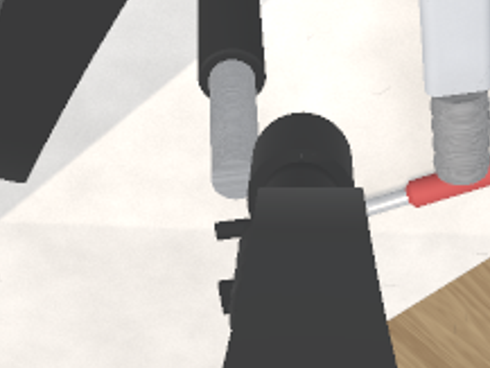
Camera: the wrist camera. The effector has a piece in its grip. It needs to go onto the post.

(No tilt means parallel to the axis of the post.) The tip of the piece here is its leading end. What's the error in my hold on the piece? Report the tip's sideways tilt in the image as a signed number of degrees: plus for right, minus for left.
3.4°
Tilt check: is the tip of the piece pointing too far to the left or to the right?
right
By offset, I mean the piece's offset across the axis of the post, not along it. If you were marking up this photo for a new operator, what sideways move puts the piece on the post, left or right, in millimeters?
Left, 13.1 mm
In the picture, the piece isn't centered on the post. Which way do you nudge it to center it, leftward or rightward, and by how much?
Leftward, 13.1 mm
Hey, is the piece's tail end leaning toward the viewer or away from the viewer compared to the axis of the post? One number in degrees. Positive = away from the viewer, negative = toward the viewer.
-18.9
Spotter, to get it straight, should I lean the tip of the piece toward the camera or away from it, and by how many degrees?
Toward the camera, 18.9°
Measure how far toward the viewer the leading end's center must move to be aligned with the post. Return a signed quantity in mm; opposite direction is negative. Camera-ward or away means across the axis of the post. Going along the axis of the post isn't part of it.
-10.0
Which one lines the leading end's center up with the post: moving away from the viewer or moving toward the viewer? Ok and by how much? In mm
Away, 10.0 mm
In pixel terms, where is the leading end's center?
(302, 159)
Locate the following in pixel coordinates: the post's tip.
(236, 179)
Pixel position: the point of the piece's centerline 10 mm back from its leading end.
(301, 177)
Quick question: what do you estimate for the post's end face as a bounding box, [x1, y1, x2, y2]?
[211, 159, 261, 199]
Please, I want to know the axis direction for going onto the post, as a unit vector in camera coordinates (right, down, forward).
[-0.07, -0.65, 0.75]
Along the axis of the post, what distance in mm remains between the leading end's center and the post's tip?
7.8 mm
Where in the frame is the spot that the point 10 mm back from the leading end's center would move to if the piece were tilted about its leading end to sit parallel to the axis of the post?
(305, 192)
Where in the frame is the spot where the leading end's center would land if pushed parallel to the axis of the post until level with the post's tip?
(299, 135)
